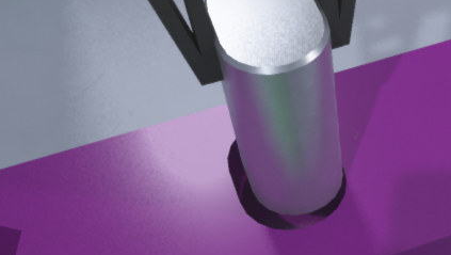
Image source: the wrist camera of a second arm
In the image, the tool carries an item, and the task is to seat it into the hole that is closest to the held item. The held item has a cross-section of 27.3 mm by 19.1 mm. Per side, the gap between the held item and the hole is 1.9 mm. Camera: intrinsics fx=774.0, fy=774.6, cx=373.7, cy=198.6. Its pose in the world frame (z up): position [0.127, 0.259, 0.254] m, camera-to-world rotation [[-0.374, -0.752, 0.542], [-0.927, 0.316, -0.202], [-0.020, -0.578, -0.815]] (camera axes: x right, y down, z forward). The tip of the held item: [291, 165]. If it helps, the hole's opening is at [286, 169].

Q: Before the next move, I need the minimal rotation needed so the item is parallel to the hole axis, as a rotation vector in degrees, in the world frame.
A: [0, 0, 0]
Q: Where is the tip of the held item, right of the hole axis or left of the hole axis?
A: right
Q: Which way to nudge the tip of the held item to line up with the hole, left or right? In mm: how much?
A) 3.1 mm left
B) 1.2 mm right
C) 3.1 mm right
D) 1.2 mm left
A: D
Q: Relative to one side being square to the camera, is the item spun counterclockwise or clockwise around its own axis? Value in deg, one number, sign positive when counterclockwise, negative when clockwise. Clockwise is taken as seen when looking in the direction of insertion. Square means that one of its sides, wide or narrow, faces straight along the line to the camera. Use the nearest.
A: 10
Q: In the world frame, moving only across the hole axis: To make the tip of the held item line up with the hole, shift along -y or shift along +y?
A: +y
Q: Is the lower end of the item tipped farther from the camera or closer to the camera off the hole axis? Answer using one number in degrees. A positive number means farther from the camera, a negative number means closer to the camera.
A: 0
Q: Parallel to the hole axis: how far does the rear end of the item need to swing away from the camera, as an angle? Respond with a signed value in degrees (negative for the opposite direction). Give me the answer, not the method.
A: 0
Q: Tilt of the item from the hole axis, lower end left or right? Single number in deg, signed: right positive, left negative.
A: 0
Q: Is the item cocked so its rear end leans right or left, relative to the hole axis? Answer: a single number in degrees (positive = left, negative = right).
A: 0
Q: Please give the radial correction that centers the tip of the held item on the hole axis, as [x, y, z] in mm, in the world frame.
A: [0.1, 1.2, 0.0]
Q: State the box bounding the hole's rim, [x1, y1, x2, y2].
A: [228, 116, 346, 229]
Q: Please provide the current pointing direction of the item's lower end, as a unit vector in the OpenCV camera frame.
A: [0.02, 0.58, 0.82]
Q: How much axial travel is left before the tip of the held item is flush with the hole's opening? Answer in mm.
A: 1.1 mm
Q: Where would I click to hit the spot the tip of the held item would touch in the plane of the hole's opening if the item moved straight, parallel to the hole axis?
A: [291, 168]
